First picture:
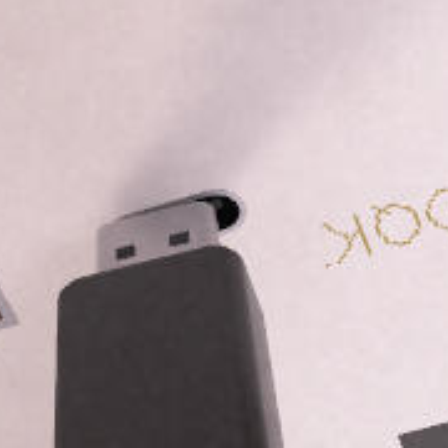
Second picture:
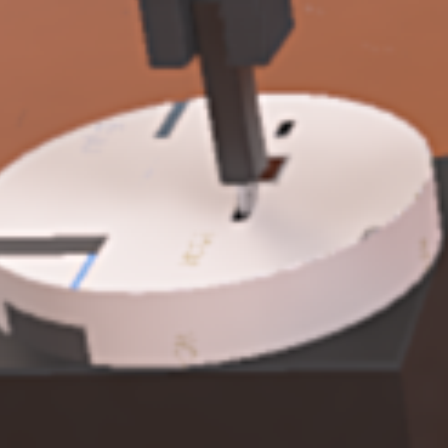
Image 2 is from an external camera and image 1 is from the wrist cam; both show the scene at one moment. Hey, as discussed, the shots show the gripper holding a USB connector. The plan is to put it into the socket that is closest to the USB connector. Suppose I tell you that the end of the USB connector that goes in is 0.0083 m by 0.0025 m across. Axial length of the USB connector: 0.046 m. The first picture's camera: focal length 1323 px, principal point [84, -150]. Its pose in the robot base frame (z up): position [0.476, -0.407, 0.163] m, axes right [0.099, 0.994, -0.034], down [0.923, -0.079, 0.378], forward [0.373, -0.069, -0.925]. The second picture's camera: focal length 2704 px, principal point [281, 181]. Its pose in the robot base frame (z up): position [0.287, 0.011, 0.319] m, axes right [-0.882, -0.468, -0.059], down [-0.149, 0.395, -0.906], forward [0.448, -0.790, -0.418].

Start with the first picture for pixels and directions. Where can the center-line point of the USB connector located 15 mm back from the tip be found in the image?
[167, 408]

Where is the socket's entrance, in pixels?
[176, 224]

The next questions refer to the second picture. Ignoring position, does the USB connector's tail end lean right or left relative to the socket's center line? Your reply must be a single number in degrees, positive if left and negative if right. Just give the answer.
1

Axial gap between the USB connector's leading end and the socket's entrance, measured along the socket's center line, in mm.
1.0 mm

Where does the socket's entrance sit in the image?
[242, 212]

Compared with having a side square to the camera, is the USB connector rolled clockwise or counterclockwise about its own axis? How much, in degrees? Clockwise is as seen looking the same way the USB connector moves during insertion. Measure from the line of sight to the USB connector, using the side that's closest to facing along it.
Hard to tell from this view: probably between 39° clockwise and 2° counterclockwise. A closer look or another angle would help.

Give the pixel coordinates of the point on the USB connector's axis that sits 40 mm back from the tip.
[218, 18]

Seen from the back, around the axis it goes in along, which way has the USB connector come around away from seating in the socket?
Clockwise

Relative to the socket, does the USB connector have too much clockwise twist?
Yes.

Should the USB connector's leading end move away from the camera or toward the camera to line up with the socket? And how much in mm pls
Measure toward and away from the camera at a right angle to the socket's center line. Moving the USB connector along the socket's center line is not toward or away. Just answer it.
toward, 0.6 mm

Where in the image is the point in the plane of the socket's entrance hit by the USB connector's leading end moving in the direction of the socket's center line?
[250, 209]

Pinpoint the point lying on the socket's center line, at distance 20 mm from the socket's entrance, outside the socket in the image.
[228, 120]

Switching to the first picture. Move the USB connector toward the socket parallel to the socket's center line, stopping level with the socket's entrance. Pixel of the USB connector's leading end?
[155, 213]

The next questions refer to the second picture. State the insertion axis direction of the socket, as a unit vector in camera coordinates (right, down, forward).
[0.13, 0.91, 0.40]

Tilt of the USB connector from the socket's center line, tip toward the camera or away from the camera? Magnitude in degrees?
0°

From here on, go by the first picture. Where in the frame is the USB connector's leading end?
[155, 223]

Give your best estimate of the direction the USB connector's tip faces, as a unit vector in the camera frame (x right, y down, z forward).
[0.00, -0.45, 0.89]

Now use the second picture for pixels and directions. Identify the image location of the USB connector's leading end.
[249, 205]

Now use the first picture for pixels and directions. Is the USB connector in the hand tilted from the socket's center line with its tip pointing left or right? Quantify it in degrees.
0°

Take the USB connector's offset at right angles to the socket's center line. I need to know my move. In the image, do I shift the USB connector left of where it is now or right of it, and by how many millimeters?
Right of it, 1.4 mm

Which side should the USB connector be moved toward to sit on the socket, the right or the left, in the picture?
right
